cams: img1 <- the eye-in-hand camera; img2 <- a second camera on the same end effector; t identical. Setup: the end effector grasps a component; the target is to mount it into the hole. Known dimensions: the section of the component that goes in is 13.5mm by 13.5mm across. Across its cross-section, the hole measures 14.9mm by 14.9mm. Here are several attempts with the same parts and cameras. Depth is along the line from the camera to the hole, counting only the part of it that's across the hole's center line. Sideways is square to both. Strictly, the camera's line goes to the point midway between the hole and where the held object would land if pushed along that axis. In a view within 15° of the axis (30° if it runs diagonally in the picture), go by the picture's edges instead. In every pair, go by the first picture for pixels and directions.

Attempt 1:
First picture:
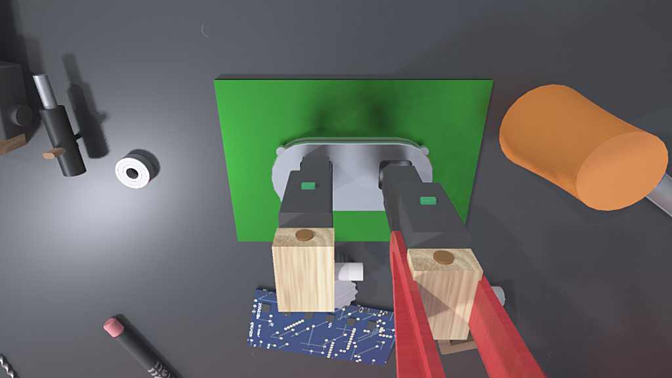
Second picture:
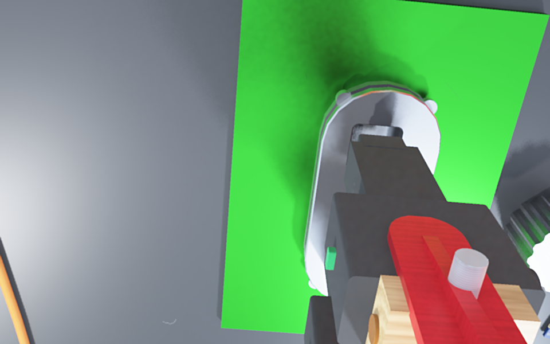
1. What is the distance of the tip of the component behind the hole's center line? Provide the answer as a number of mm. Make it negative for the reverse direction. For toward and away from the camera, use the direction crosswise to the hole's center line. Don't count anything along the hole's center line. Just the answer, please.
0.0
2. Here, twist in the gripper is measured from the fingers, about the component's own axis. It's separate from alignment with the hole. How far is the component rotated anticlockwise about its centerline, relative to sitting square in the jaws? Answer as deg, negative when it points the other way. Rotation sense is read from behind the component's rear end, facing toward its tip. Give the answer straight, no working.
0
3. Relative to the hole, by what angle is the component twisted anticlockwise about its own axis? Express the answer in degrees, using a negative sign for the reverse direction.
0

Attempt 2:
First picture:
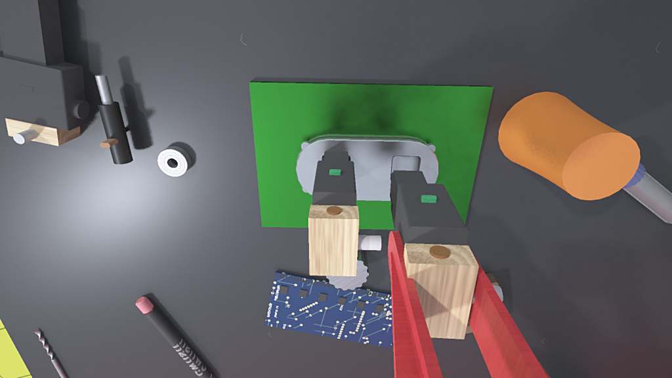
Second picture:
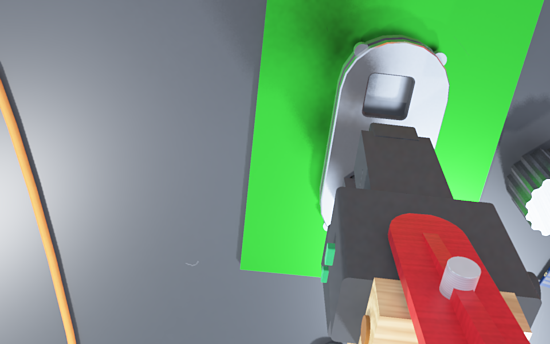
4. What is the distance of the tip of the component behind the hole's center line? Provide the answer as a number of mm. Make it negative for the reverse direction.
-5.2
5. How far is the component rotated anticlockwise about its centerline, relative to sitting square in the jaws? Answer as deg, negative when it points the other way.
0
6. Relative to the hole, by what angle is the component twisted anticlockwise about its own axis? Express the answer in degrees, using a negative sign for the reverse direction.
1

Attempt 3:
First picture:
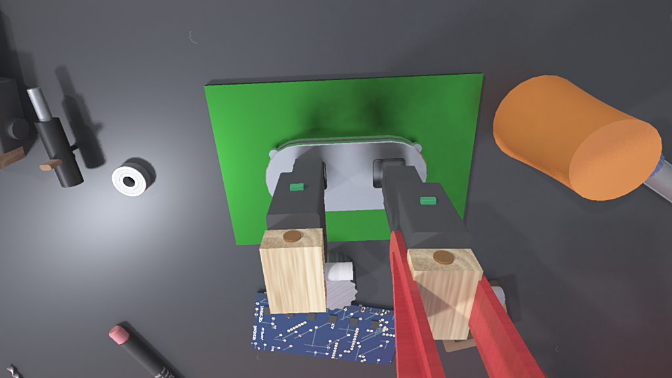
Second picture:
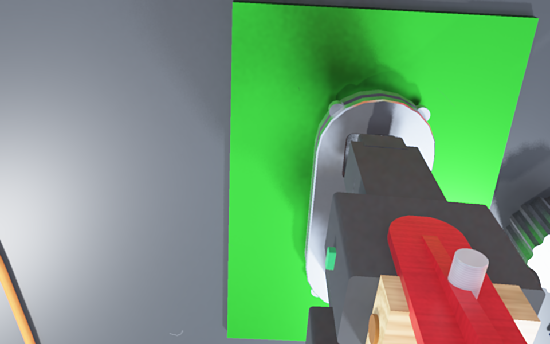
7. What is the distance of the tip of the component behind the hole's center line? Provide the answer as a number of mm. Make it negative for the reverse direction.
2.1
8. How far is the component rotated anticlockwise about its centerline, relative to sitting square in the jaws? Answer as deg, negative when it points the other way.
0
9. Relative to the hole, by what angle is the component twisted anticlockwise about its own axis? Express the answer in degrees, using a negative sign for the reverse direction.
-2

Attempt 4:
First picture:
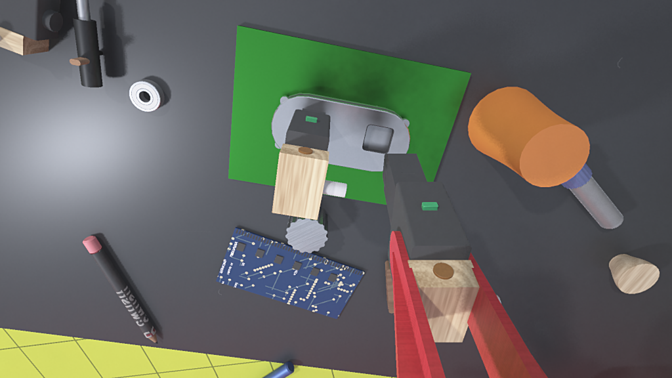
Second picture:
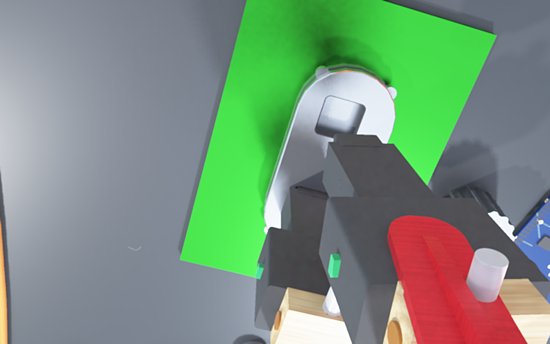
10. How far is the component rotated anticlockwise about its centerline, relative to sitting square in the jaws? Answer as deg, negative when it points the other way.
0
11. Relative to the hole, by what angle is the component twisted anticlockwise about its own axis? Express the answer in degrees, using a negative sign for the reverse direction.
11

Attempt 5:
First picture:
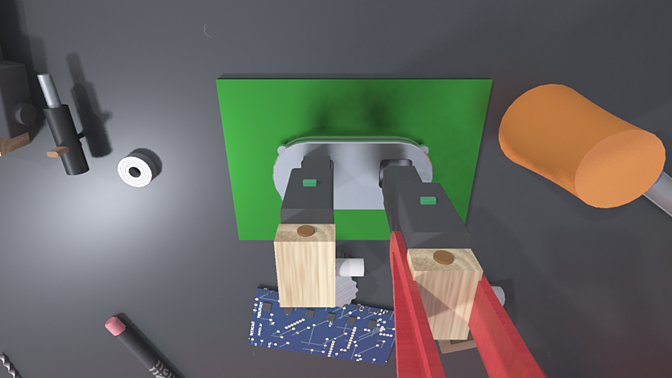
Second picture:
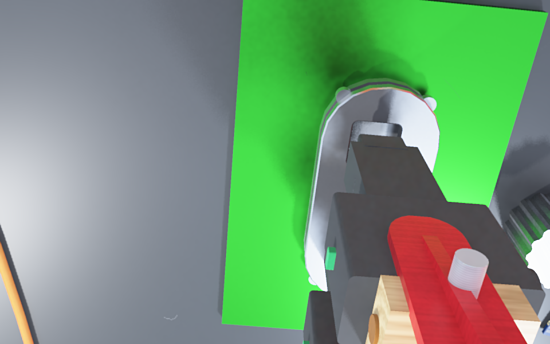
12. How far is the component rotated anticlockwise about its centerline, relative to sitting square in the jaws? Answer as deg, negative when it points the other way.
0
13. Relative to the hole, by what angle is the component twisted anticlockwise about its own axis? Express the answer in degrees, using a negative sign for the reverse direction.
0
